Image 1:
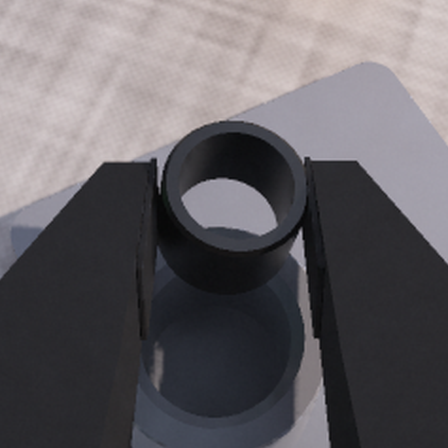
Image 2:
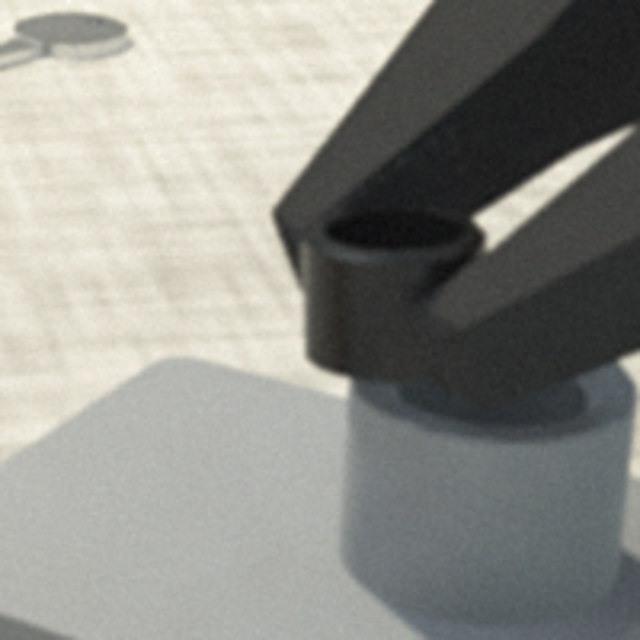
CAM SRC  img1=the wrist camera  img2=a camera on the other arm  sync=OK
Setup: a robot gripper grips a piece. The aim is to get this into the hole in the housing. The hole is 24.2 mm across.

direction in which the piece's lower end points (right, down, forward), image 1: [-0.14, 0.59, 0.79]
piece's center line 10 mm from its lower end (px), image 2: [394, 274]
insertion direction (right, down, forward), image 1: [-0.04, 0.60, 0.80]
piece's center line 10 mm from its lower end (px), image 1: [232, 200]
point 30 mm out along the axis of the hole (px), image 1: [219, 260]
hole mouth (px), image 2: [492, 378]
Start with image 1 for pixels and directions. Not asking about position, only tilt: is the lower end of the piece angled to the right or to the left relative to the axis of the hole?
left
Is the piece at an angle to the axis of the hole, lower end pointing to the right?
no
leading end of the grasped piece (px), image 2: [394, 351]
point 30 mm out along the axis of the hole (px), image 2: [511, 155]
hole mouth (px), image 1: [216, 333]
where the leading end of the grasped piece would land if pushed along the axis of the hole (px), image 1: [223, 243]
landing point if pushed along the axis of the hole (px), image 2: [391, 399]
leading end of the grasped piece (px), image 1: [224, 227]
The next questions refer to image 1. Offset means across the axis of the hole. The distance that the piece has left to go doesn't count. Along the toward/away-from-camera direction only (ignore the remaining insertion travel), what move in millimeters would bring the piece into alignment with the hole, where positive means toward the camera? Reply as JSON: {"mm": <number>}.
{"mm": 15.1}
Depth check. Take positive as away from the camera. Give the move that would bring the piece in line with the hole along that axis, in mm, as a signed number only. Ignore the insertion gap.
-15.1
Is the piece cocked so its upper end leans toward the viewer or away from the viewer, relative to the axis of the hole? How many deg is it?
0°
